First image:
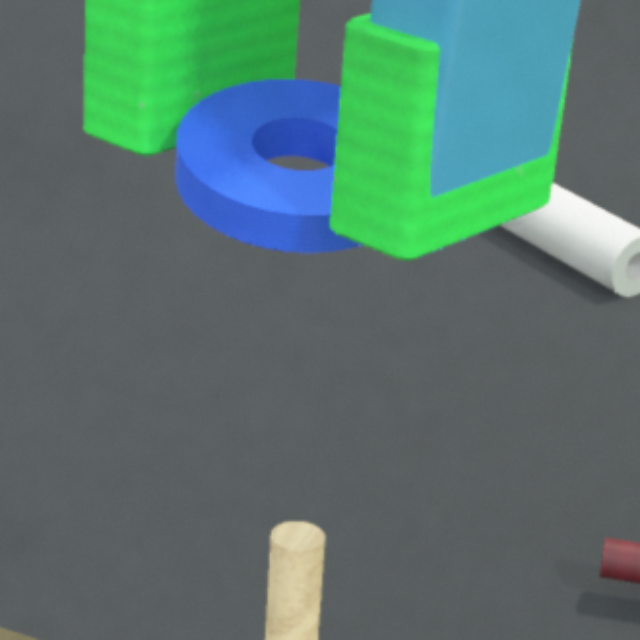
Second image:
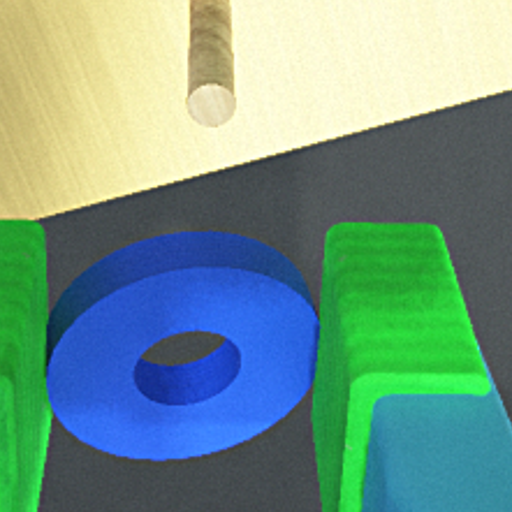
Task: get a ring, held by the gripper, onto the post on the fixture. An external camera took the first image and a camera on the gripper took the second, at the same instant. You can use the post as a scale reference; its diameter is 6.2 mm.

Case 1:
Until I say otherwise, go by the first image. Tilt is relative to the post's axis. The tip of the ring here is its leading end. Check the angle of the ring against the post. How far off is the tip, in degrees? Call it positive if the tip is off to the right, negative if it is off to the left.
-2°
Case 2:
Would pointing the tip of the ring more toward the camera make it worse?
No
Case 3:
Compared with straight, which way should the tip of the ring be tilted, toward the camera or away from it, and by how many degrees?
Toward the camera, 12°
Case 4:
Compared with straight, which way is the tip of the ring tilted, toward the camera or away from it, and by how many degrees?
Away from the camera, 12°
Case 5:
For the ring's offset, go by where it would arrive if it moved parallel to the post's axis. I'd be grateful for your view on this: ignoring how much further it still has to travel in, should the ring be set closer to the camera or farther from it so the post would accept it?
closer
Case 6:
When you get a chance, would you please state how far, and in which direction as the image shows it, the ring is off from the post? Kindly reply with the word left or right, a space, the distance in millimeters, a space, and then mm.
left 2.6 mm
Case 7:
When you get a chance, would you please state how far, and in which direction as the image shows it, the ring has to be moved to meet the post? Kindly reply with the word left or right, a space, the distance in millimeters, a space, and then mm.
right 2.6 mm
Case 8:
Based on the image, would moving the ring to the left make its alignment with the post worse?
Yes
